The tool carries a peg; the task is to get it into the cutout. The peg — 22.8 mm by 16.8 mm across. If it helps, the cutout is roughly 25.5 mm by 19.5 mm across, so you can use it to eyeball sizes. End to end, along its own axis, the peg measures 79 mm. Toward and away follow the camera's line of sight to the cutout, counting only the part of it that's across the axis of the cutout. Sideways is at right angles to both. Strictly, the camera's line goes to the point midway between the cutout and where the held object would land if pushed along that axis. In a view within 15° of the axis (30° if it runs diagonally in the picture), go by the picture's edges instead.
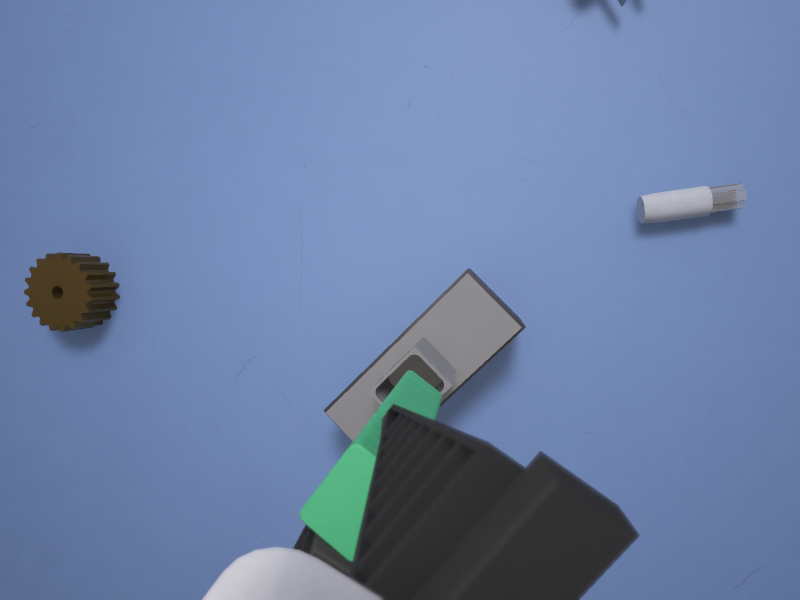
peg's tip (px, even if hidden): (408, 404)
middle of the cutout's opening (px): (409, 388)
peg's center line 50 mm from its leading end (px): (381, 454)
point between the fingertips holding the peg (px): (374, 463)
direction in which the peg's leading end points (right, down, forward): [0.17, -0.06, 0.98]
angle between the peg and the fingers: 13°
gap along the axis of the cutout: 18 mm
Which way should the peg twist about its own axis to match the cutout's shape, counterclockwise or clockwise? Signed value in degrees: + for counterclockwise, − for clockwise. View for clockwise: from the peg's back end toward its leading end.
-8
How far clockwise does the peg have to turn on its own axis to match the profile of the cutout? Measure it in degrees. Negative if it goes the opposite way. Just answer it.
+8
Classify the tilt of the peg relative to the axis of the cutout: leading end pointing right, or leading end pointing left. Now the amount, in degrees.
0°
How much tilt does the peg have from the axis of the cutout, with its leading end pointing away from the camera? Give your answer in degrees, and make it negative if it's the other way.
0
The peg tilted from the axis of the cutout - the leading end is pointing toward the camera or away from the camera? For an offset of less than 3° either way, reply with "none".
none
